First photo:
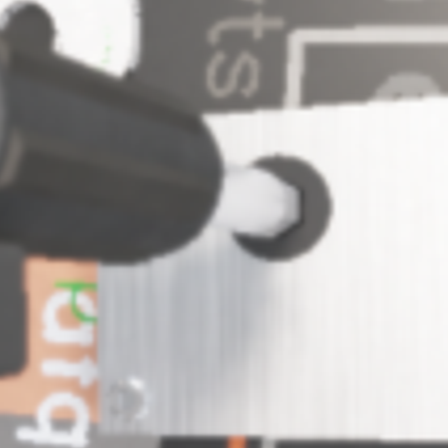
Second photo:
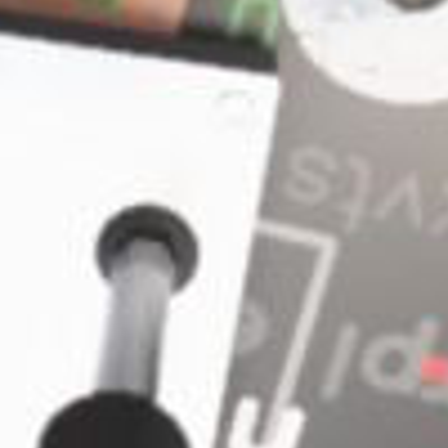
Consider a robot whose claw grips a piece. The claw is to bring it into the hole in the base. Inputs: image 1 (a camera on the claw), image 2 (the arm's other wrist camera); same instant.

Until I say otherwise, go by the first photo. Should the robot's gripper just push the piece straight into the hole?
Yes. It's lined up and straight, so push it straight in.
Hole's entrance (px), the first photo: (277, 207)
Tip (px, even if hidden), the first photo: (273, 206)
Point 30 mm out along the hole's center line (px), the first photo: (217, 193)
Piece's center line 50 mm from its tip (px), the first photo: (160, 180)
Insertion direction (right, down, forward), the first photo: [0.44, 0.01, 0.90]
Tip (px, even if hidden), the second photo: (145, 263)
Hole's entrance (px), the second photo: (146, 255)
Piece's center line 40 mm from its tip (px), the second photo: (124, 396)
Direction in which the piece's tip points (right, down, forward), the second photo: [0.07, -0.45, 0.89]
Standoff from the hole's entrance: 2.7 mm
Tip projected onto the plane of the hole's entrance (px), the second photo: (146, 255)
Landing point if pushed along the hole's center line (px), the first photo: (277, 207)
